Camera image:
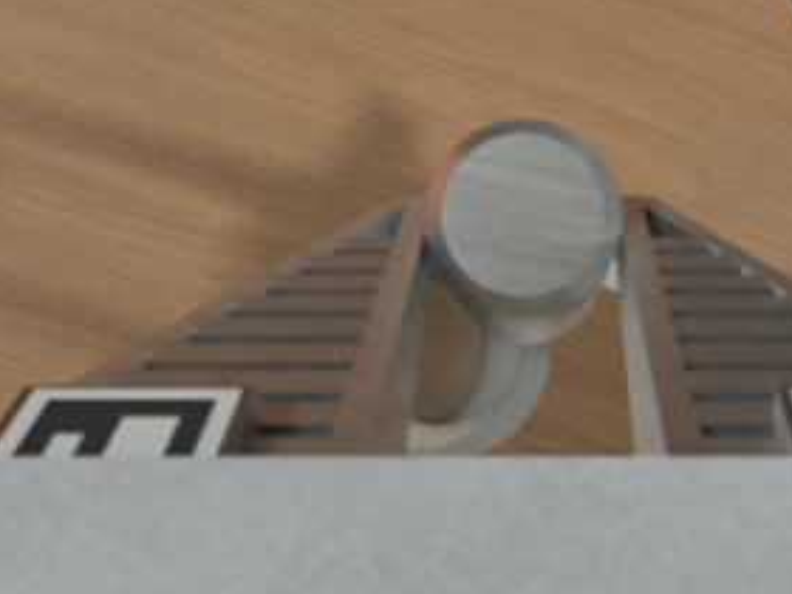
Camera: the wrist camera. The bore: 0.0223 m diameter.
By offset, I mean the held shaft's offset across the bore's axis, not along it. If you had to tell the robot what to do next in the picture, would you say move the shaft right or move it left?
I'd say move it left.

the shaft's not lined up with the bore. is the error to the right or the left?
to the right

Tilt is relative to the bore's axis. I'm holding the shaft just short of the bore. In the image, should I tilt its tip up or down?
Up

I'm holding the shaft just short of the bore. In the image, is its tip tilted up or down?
Down

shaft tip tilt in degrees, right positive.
14

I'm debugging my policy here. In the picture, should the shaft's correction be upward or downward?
Downward
